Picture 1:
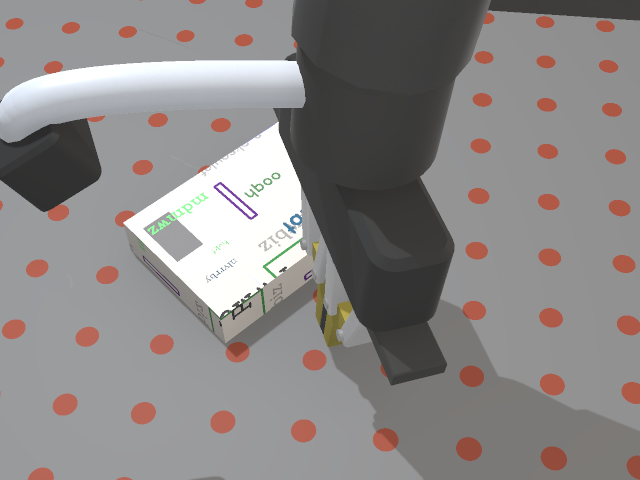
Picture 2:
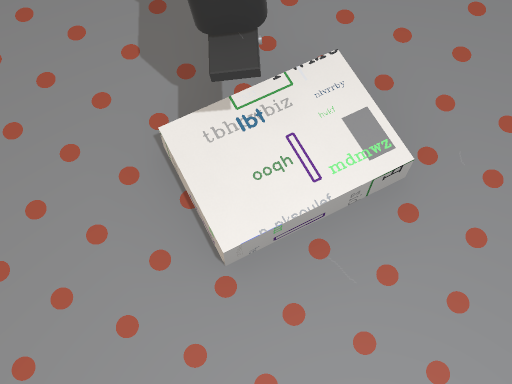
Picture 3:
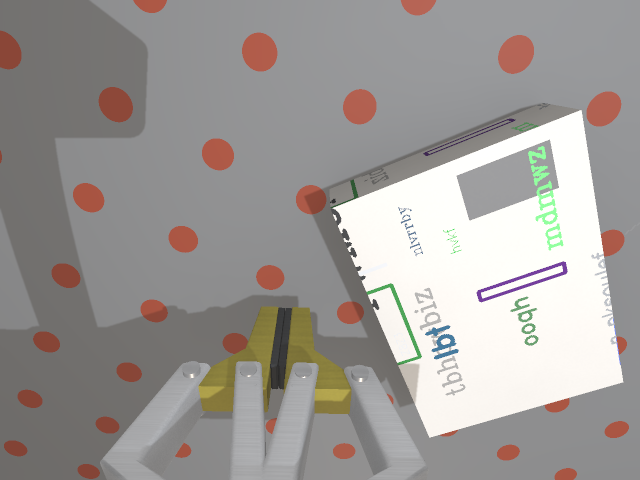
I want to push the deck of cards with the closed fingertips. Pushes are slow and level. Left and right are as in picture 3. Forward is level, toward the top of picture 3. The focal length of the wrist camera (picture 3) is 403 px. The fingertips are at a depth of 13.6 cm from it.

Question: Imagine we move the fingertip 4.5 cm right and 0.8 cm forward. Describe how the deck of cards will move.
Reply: It slides along with almost no turn.

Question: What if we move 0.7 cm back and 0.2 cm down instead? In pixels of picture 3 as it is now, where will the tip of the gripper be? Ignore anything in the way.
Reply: (286, 332)
